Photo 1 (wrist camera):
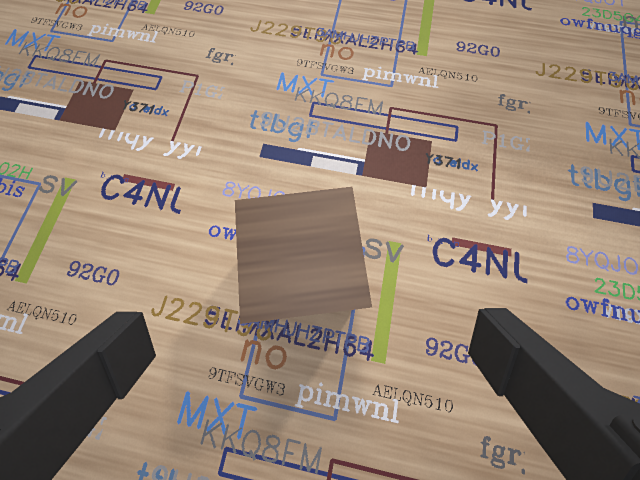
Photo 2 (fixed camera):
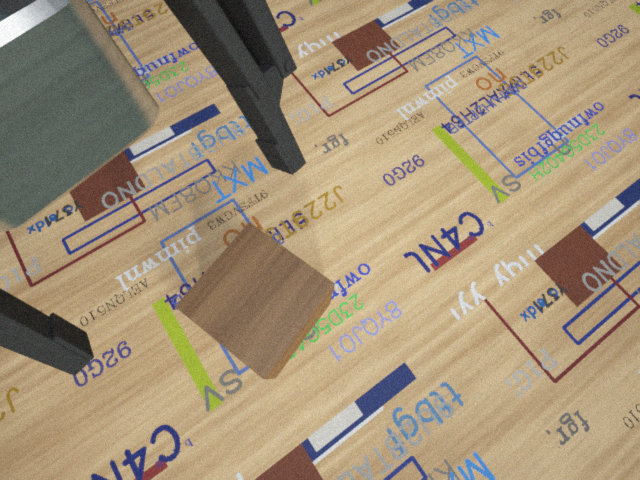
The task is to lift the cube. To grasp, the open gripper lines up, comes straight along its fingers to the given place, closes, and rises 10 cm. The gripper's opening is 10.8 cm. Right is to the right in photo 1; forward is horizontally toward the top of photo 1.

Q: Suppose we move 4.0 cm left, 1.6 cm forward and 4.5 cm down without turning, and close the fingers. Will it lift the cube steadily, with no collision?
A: No

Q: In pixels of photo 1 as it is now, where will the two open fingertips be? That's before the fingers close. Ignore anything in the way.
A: (134, 291) and (341, 289)
